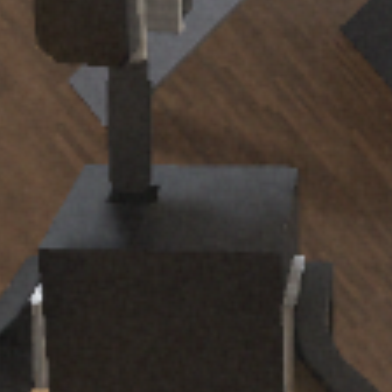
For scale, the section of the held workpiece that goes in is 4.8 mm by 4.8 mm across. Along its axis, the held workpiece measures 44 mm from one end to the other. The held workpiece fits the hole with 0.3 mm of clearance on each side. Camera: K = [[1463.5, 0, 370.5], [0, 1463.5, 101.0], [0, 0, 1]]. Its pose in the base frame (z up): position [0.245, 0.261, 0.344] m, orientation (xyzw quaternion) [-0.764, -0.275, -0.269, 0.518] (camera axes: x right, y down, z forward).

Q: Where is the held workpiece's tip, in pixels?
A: [131, 187]

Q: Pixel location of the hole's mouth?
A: [133, 193]

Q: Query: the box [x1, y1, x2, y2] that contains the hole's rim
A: [104, 183, 161, 203]

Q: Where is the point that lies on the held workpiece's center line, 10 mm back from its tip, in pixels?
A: [129, 103]

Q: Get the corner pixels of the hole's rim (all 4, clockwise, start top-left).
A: [113, 183], [161, 184], [153, 203], [104, 202]

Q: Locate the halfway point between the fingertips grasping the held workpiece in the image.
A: [119, 42]

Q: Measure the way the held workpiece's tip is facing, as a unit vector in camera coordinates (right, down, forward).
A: [-0.04, 0.94, 0.34]

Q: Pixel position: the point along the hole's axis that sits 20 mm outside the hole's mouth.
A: [123, 21]

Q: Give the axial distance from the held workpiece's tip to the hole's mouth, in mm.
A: 0.7

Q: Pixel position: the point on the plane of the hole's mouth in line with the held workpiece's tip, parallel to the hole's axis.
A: [131, 193]

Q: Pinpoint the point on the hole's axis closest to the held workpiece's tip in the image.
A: [133, 187]

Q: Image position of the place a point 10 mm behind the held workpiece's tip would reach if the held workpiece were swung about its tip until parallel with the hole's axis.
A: [126, 102]

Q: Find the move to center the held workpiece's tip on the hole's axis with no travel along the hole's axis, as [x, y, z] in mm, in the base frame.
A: [0.2, 0.0, 0.1]

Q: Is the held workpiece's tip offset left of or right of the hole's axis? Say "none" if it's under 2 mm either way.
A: none

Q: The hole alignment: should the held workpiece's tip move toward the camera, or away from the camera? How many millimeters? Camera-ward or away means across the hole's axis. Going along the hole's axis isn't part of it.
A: 0.0 mm

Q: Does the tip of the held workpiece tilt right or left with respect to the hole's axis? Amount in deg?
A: 2° left

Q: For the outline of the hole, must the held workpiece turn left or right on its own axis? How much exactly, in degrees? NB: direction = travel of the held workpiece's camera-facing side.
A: Can't tell exactly from this view: probably between 25° left and 13° right. I'd look again from closer, or from another side.

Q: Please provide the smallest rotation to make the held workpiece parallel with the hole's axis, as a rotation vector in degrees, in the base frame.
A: [0, -2, 0]
